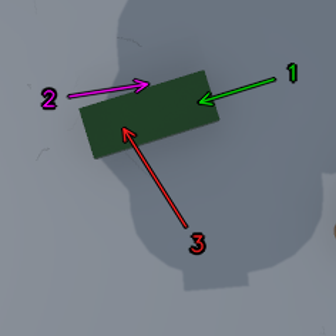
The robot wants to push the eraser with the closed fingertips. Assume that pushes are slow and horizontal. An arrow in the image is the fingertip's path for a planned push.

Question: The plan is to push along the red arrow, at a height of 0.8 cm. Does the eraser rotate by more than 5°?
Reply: Yes
